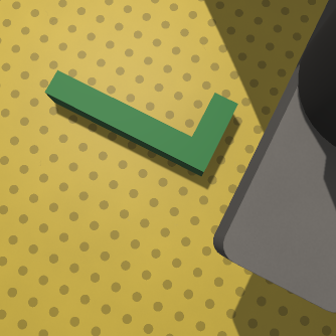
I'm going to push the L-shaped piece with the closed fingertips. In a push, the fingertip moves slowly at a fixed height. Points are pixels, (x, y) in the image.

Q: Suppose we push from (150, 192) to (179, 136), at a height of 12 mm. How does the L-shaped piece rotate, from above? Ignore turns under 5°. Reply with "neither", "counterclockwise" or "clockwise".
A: counterclockwise
